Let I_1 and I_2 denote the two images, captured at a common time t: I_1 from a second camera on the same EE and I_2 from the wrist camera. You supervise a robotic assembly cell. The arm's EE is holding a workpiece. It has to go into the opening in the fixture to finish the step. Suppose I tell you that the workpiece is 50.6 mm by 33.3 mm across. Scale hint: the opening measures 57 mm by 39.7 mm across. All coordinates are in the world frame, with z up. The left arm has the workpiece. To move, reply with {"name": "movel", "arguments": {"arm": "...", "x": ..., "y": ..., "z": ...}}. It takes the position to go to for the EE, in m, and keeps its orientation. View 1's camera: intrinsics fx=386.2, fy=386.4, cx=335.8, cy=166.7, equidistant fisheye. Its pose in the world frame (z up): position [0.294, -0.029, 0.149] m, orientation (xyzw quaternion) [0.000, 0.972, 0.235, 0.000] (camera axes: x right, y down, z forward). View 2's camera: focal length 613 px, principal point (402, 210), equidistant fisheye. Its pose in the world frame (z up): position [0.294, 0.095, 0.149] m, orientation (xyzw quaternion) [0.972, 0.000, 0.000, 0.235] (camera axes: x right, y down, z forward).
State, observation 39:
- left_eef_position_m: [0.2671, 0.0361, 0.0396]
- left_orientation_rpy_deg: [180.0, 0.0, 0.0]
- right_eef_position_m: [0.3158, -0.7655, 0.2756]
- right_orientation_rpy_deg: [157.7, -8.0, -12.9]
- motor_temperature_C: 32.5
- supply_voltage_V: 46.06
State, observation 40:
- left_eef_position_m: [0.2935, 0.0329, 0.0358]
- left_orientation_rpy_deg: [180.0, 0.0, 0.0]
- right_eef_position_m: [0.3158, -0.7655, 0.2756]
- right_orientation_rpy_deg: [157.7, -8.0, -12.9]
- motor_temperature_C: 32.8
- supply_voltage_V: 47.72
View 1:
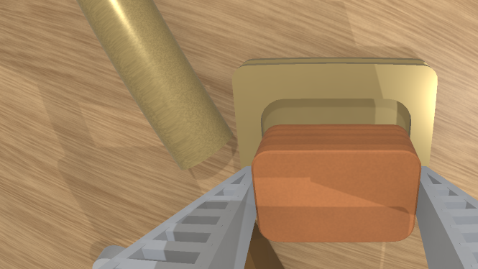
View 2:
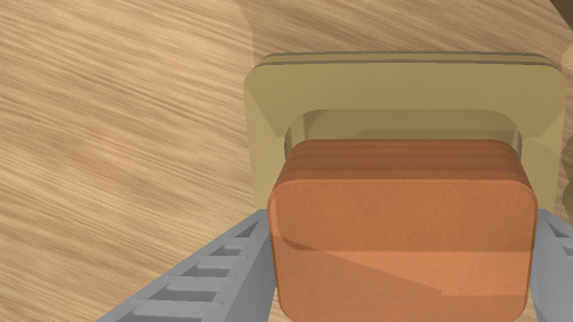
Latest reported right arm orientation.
[157.7, -8.0, -12.9]

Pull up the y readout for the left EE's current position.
0.0329

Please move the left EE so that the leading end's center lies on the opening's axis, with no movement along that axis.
{"name": "movel", "arguments": {"arm": "left", "x": 0.2935, "y": 0.0316, "z": 0.0358}}

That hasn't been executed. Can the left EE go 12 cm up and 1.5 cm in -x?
{"name": "movel", "arguments": {"arm": "left", "x": 0.2785, "y": 0.0329, "z": 0.1558}}

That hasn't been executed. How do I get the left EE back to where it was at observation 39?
{"name": "movel", "arguments": {"arm": "left", "x": 0.2671, "y": 0.0361, "z": 0.0396}}
